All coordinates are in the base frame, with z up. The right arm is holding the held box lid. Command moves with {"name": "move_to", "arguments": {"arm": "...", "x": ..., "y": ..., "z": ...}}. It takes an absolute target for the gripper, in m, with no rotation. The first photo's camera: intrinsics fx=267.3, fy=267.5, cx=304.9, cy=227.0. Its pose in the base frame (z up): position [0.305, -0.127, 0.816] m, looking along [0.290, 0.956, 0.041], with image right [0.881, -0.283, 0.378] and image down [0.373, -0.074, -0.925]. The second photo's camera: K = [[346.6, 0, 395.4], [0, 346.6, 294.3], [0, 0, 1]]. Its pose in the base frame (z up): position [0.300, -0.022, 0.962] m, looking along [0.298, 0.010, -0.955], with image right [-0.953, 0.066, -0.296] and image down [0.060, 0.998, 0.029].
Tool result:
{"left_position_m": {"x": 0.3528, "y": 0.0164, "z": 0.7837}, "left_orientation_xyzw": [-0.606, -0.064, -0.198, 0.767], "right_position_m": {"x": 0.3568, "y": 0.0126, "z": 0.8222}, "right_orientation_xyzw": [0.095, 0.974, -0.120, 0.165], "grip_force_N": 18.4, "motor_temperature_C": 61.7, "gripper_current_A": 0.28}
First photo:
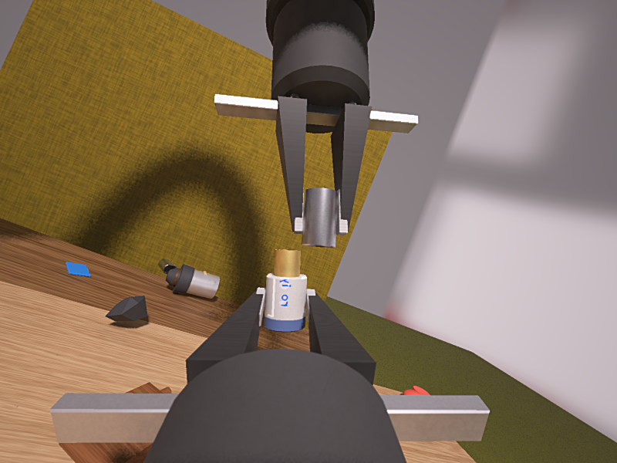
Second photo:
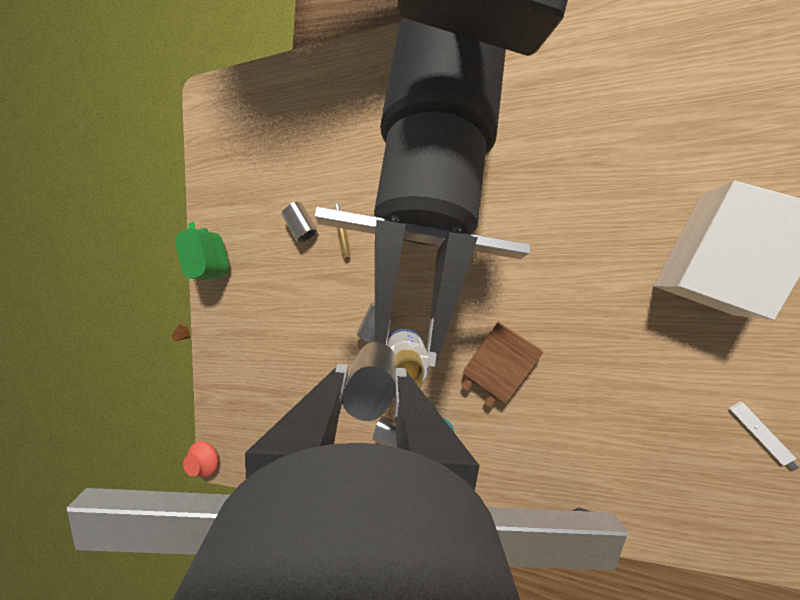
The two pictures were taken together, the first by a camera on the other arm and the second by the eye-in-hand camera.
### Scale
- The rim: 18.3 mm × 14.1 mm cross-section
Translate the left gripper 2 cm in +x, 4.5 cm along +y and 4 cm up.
{"name": "move_to", "arguments": {"arm": "left", "x": 0.3728, "y": 0.0614, "z": 0.8237}}
